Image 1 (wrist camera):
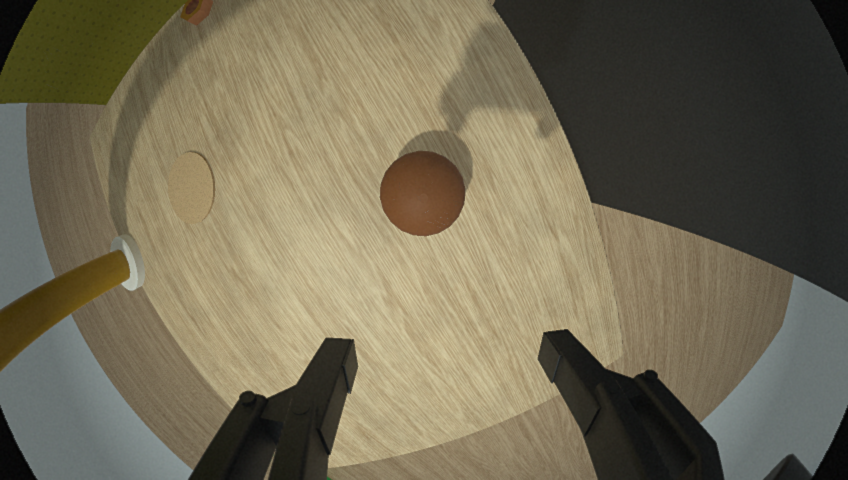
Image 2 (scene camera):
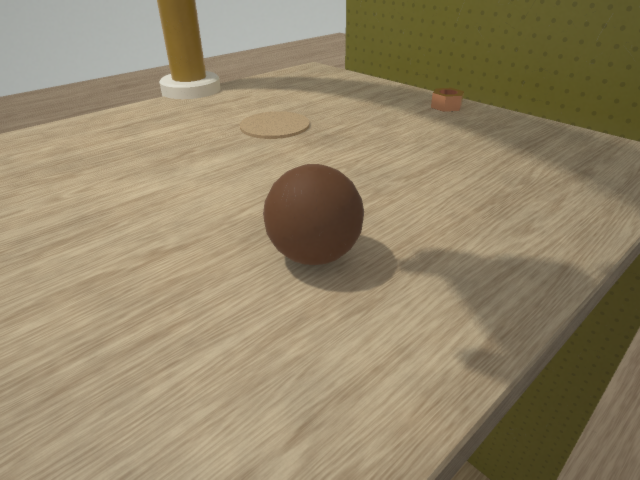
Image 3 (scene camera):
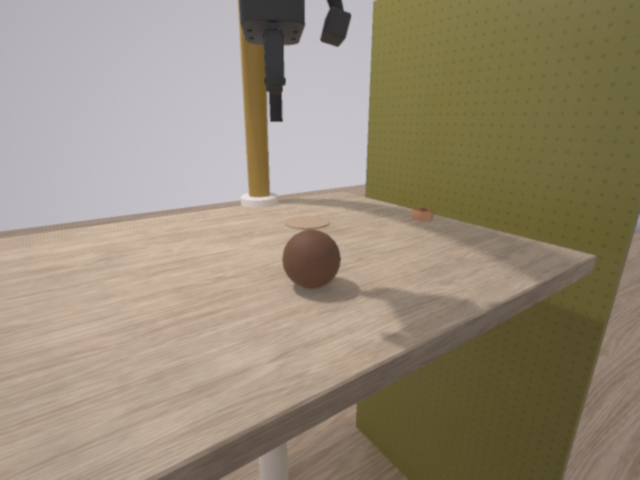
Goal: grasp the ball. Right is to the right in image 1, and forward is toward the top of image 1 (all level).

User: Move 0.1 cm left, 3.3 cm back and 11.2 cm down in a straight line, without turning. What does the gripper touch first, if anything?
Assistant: Nothing
